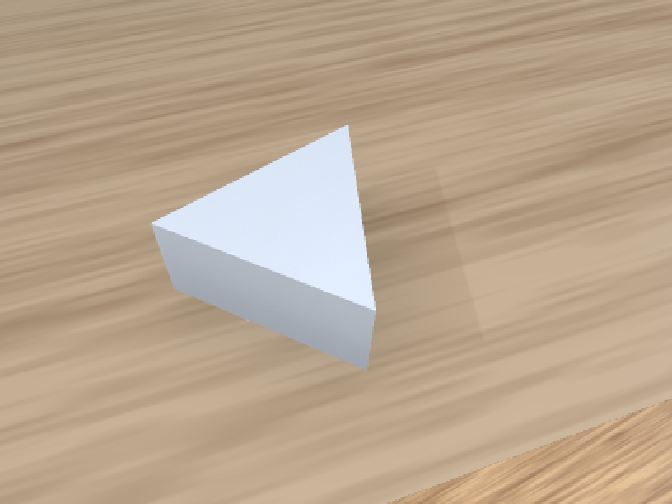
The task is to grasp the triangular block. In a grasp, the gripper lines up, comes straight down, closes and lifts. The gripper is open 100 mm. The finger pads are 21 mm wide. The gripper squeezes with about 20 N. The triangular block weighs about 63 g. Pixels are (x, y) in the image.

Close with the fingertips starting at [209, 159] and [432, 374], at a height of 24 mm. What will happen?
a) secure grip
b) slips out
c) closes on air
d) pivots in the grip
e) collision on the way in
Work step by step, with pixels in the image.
Way in: clear.
The fingers overlap it by 10 mm from their tips.
Width at the pads: 59 mm
Once gripped, the pads press on it head-on.
Weight: about 63 g
Center of mass: [293, 246], 8 mm horizontally from the middle of where it's gripped
The pads can hold that.
Answer: a
